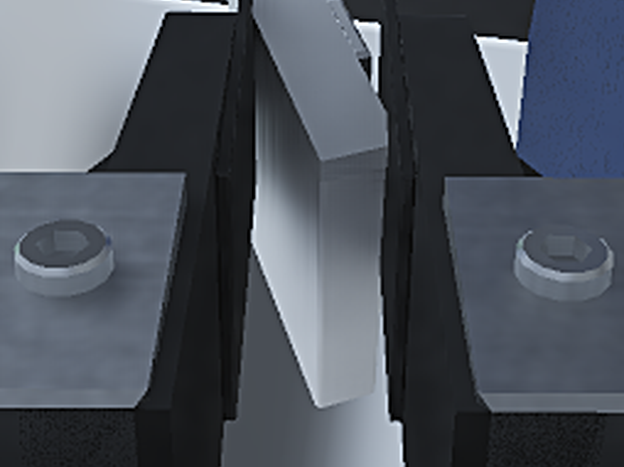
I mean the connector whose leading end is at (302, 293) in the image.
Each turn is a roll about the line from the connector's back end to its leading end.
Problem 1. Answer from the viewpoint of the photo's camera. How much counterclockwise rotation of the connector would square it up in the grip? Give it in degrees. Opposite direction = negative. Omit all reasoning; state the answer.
-19
